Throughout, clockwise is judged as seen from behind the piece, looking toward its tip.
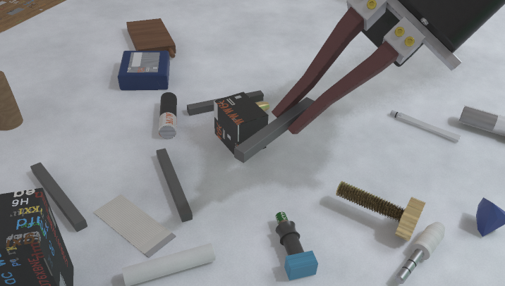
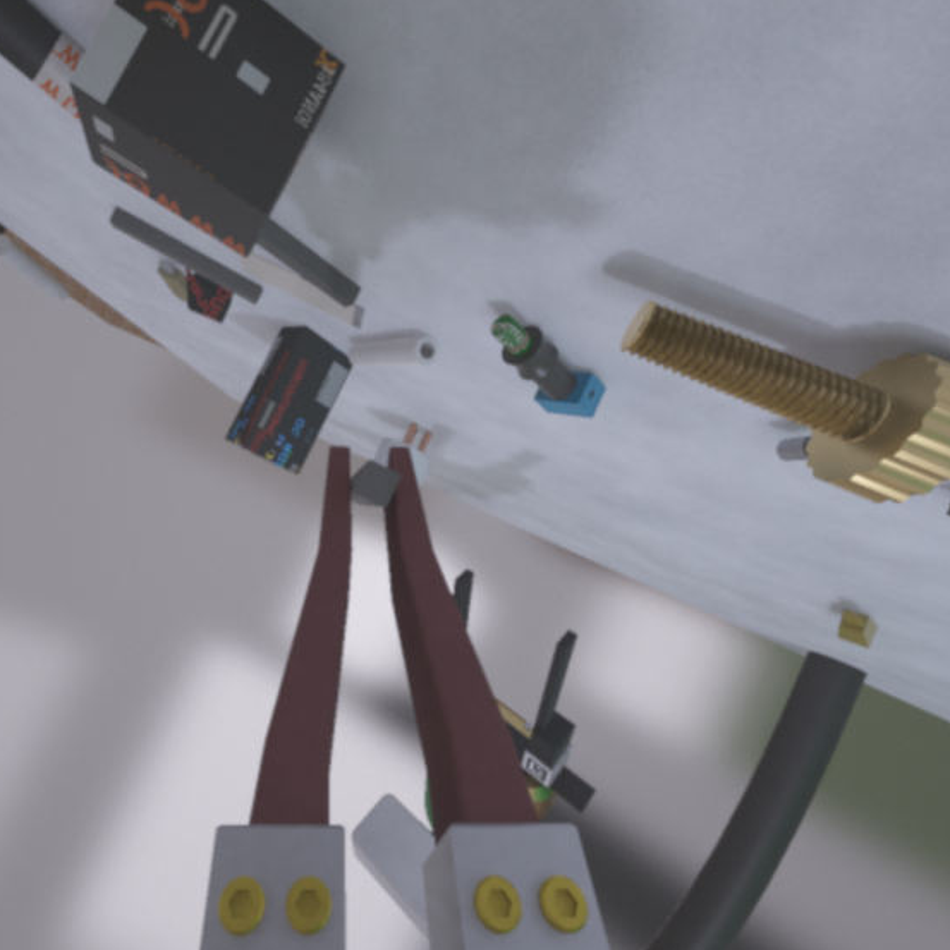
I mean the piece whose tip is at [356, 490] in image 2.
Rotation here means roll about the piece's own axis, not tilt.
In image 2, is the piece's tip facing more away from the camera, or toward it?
away
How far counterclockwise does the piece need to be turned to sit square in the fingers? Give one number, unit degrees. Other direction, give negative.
26
